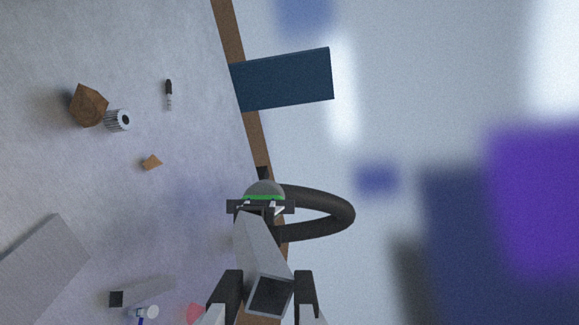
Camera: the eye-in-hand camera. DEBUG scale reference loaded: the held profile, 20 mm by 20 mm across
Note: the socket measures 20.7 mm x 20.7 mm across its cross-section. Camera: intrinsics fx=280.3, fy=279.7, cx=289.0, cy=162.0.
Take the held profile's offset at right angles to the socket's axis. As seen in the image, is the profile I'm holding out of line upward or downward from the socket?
upward
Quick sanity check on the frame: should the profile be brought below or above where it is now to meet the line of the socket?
Below
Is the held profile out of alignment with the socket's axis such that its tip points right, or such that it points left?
left
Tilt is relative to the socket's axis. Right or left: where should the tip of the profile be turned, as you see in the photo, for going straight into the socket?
right
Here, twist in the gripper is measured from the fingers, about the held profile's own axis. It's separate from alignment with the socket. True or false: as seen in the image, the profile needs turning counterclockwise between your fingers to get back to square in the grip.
True
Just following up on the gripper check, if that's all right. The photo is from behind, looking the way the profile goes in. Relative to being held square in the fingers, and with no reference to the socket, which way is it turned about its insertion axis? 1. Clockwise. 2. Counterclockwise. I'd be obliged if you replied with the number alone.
1
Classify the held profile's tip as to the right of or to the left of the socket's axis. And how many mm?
right, 6.3 mm
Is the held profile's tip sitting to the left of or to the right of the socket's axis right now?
right
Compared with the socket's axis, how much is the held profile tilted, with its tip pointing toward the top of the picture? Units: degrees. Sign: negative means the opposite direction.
6
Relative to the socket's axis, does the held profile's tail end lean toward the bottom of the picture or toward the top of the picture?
down
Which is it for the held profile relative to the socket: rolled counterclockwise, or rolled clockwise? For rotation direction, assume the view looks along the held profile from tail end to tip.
clockwise
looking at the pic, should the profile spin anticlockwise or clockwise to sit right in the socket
anticlockwise
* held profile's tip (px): (246, 224)
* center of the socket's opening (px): (251, 219)
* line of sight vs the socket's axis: 14°
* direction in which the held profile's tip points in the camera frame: [-0.26, -0.12, 0.96]
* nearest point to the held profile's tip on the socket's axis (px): (239, 239)
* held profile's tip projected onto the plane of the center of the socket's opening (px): (257, 209)
